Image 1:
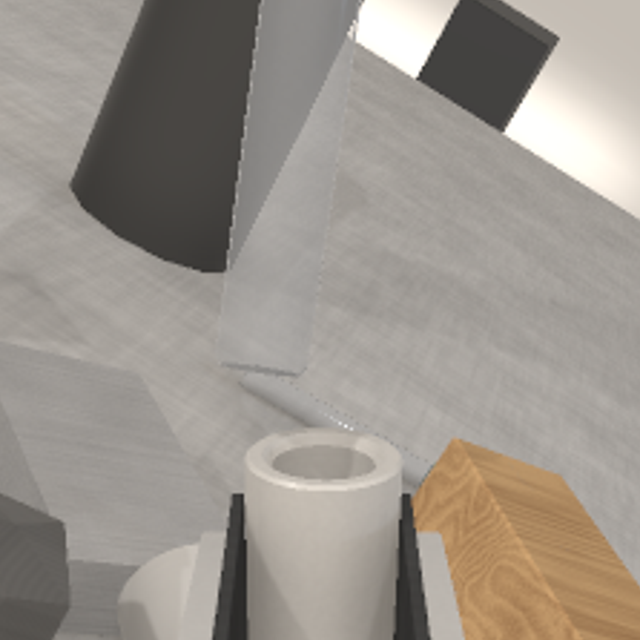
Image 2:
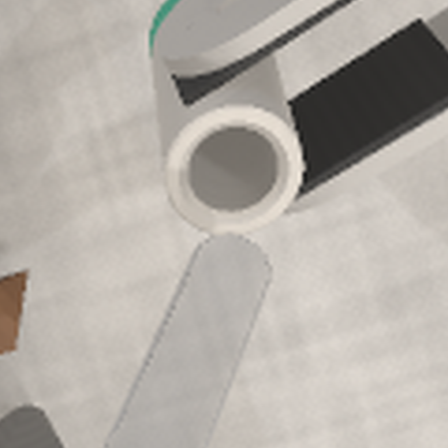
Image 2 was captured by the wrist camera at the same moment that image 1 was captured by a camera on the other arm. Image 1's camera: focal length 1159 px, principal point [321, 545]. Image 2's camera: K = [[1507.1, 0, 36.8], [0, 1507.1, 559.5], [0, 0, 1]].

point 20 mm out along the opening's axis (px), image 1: [327, 257]
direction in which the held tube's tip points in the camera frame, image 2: [0.29, -0.62, 0.73]
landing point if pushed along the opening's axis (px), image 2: [226, 238]
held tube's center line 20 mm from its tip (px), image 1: [288, 167]
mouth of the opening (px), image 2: [233, 174]
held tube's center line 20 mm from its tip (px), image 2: [193, 359]
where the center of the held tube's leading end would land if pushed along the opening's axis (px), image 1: [260, 436]
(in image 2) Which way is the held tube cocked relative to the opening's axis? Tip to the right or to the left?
right
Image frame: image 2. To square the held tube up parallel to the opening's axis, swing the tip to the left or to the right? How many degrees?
left, 16.1 degrees
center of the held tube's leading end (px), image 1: [260, 369]
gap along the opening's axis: 7.3 mm
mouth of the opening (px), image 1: [324, 454]
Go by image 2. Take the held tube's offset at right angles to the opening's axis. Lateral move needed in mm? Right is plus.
2.2 mm
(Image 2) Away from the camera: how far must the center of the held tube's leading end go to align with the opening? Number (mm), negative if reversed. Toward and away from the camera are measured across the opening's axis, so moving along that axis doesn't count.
-7.8
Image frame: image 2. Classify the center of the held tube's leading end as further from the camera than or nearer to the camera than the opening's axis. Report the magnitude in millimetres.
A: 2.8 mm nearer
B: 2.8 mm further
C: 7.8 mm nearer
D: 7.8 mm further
D
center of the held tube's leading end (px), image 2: [231, 267]
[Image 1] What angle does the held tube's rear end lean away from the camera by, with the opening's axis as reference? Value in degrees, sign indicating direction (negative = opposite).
14.2
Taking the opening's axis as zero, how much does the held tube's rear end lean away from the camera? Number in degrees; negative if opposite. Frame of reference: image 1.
14.2
